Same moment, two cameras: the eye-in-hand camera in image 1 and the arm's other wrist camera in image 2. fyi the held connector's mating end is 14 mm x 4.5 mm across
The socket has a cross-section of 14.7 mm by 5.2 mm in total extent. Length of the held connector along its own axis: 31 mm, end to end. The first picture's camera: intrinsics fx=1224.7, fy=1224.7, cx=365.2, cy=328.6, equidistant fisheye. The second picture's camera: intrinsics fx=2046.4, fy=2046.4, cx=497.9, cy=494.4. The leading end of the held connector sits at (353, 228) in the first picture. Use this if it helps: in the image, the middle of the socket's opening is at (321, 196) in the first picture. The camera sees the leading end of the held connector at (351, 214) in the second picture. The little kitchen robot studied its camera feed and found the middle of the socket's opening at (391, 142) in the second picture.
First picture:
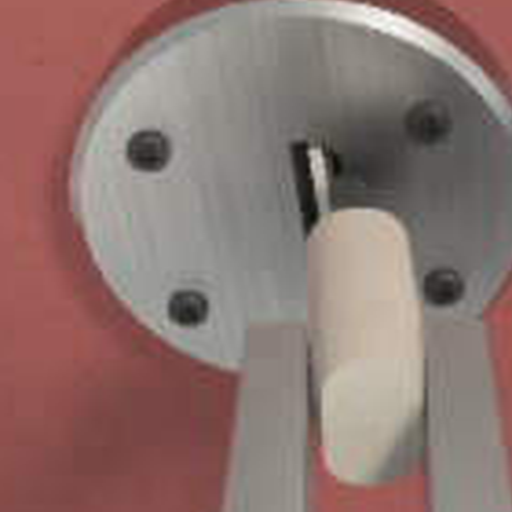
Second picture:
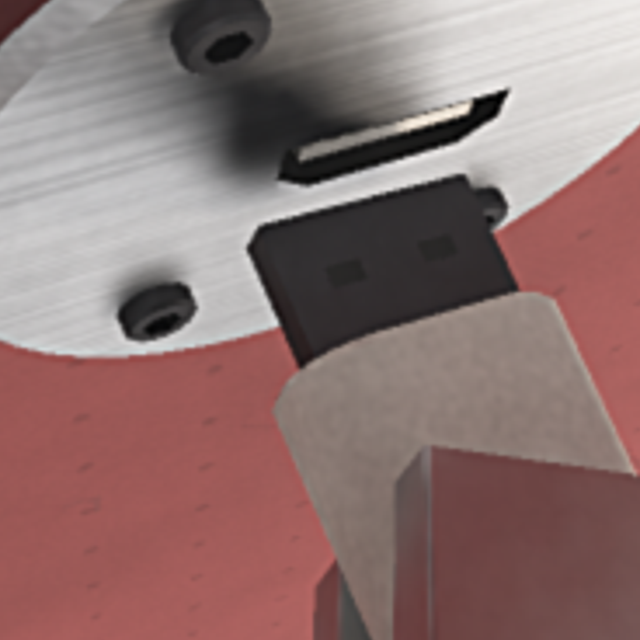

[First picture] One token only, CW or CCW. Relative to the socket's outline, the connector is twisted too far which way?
CW
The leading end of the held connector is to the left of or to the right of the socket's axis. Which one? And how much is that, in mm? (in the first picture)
right, 3.6 mm
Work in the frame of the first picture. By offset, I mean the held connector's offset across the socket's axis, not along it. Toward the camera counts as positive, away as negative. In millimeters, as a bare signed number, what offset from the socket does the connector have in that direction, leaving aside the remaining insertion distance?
-2.5
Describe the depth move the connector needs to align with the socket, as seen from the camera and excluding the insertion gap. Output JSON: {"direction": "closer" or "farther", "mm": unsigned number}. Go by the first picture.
{"direction": "closer", "mm": 2.5}
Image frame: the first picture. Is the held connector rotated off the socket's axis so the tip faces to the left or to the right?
left
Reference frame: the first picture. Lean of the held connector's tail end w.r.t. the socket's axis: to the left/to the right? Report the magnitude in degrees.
right, 3.9°
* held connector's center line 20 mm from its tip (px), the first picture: (364, 346)
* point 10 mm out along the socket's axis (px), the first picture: (318, 251)
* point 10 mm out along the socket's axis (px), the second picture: (463, 286)
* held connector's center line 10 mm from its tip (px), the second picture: (419, 363)
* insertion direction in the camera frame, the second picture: [-0.42, -0.87, 0.24]
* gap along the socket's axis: 2.2 mm
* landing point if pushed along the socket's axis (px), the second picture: (336, 182)
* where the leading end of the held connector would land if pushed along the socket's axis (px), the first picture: (353, 216)
